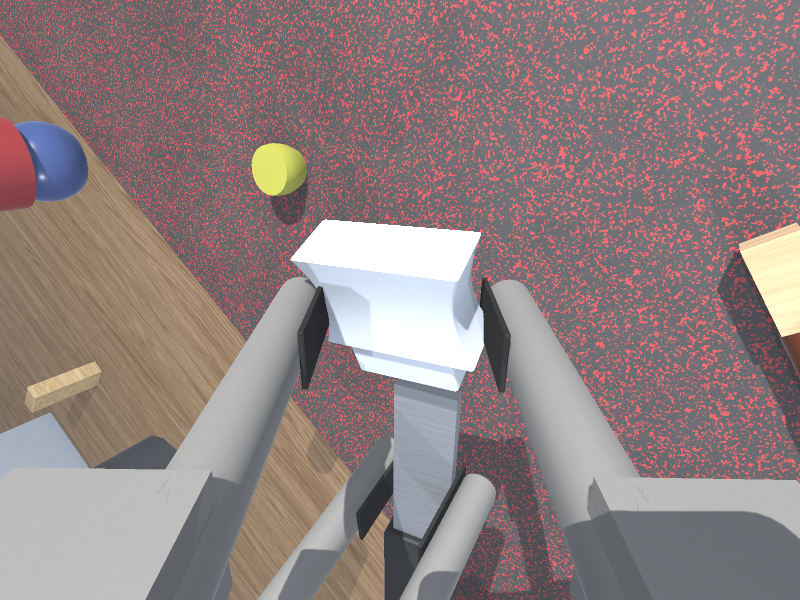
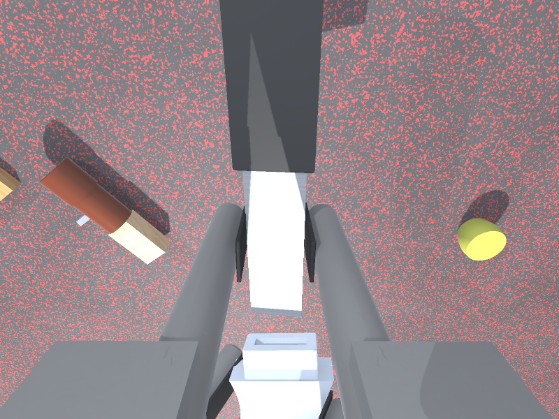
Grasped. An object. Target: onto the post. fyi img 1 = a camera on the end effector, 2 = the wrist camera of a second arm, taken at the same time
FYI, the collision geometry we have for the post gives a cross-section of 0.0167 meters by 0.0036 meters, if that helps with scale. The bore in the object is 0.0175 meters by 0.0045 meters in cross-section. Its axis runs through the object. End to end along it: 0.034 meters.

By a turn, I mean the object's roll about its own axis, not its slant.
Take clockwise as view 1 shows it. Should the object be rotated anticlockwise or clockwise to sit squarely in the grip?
anticlockwise
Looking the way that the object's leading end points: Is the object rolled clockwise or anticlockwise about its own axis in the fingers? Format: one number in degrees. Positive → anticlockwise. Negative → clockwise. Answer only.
-23
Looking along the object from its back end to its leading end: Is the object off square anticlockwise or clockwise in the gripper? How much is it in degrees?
clockwise, 23 deg
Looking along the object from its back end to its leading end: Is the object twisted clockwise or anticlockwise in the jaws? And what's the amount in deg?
clockwise, 23 deg
